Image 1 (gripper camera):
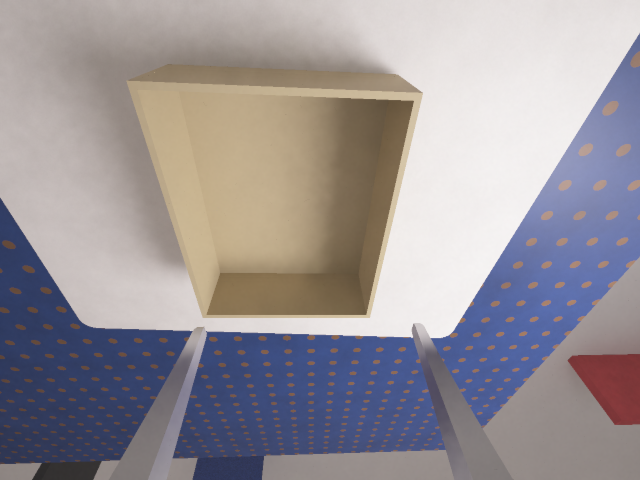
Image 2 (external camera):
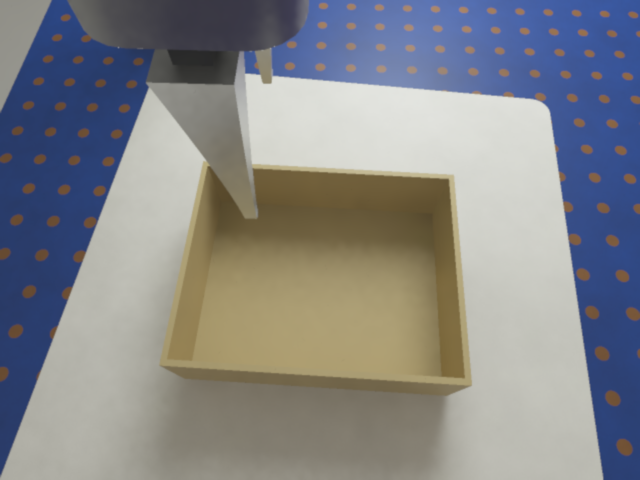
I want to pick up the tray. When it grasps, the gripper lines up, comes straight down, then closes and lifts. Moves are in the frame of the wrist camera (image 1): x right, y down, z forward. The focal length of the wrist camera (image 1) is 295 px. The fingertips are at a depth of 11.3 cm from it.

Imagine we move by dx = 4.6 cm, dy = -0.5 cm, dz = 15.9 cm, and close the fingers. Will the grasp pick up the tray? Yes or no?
Yes
